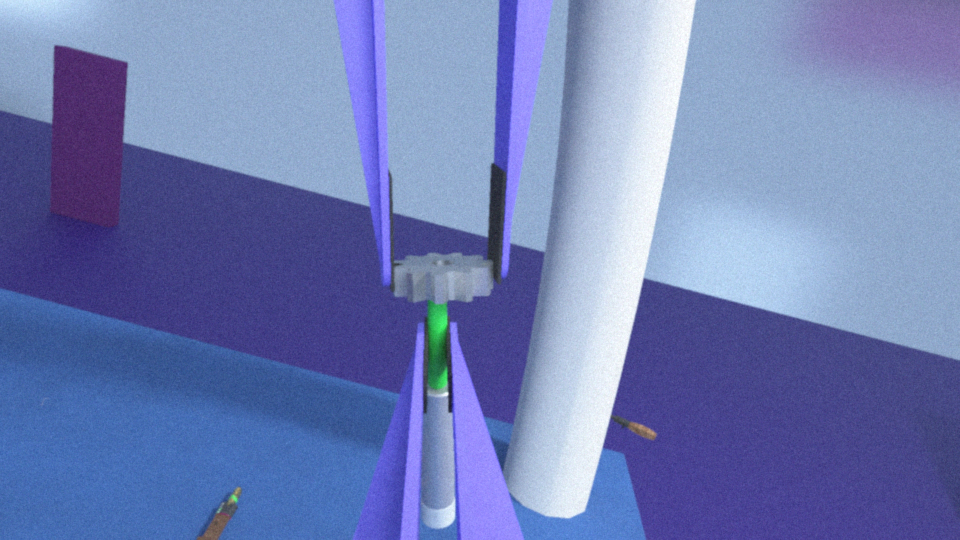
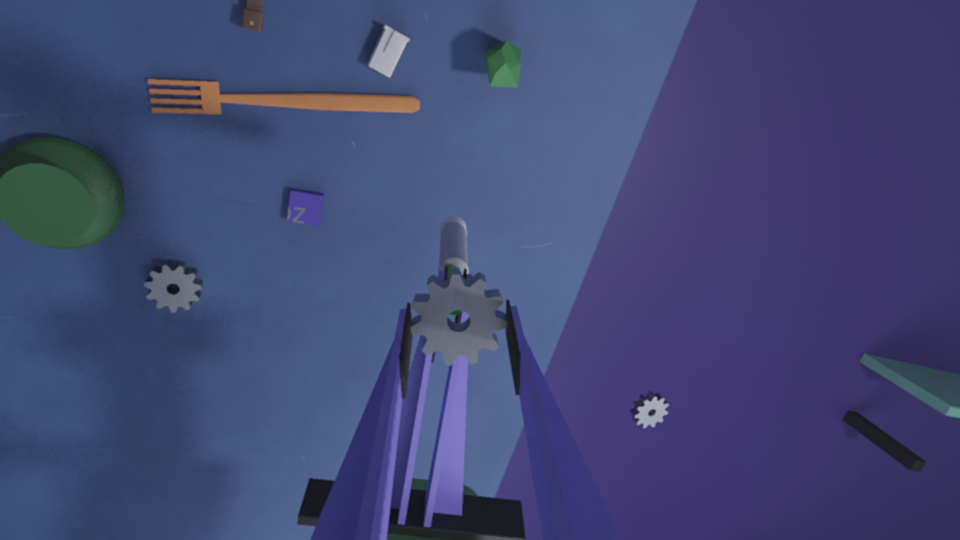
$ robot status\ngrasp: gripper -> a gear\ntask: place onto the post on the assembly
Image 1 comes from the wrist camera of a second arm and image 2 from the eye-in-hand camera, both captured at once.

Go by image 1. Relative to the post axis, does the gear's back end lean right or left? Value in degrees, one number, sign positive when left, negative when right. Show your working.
Leading end at (442, 289)
10 mm back along its center line: (442, 260)
If it were straight, that would be at (442, 261)
The difference has a component of 0.6 px left
At about 3.04 px/mm, that's 0.6 / 3.04 = 0.2 mm
Its back end leans asin(0.2 / 10) = 1° that way, so its leading end points right
So: 1

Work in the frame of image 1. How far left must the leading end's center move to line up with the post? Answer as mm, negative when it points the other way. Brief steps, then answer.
Leading end at (442, 289), post at (437, 295)
Gap along the axis ≈ 2.2 mm
Pushed straight on, it lands at (442, 295)
Its miss has a component of 5.6 px right
Scale that way ≈ 2.98 px/mm
Offset = 5.6 / 2.98 = 1.9 mm
So: 1.9

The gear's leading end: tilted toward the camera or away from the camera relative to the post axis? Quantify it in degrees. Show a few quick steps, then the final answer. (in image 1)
Leading end at (442, 289)
10 mm back along its center line: (442, 260)
If it were straight, that would be at (442, 261)
The difference has a component of 1.2 px away from the camera
At about 1.0 px/mm, that's 1.2 / 1.0 = 1.2 mm
Its back end leans asin(1.2 / 10) = 7° that way, so its leading end points toward the camera
So: Toward, 7°

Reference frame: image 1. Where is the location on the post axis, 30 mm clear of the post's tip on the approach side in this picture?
(436, 208)

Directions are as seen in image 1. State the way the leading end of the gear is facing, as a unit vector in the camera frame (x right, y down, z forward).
[0.01, 0.97, 0.24]

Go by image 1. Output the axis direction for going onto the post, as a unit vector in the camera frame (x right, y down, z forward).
[-0.02, 0.94, 0.35]

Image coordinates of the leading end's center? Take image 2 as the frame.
(458, 312)

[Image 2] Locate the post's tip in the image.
(453, 308)

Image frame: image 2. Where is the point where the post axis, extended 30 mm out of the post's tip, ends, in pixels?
(453, 350)

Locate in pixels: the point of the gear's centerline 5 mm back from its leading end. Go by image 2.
(458, 317)

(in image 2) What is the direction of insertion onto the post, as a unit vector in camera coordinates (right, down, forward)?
[-0.03, -0.39, 0.92]

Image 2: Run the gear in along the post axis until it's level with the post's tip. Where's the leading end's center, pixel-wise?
(458, 309)
